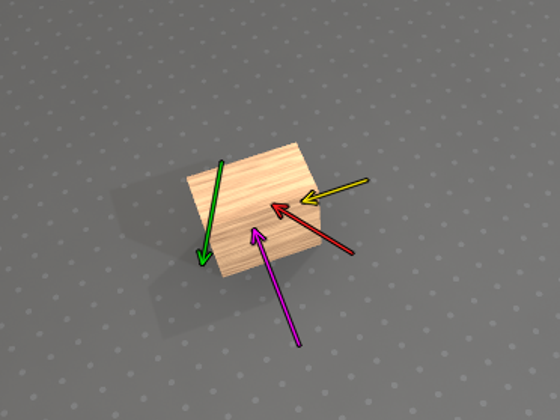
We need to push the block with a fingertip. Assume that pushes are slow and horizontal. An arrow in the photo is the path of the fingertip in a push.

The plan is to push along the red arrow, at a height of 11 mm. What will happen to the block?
It slides, and turns counterclockwise by about 45° (seen from above).
